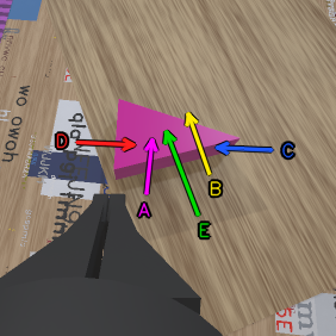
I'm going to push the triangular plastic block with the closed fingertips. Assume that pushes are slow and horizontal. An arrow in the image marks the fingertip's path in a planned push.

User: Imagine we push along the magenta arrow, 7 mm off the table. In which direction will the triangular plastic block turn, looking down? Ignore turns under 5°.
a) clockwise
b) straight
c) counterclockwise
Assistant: a
